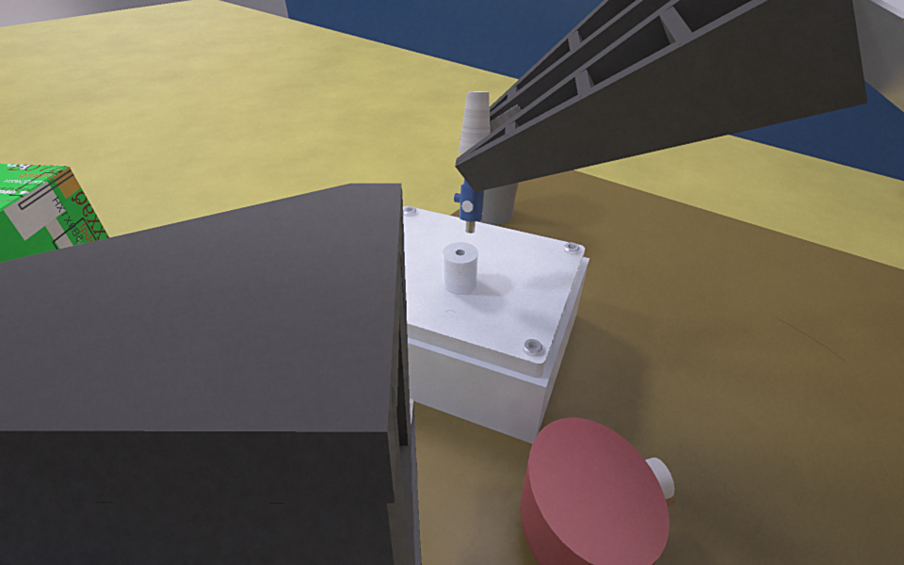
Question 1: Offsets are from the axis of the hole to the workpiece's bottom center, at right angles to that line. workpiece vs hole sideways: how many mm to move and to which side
3 mm, left
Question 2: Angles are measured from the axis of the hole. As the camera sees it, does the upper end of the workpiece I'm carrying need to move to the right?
No
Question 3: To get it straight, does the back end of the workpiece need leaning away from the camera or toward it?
Toward the camera
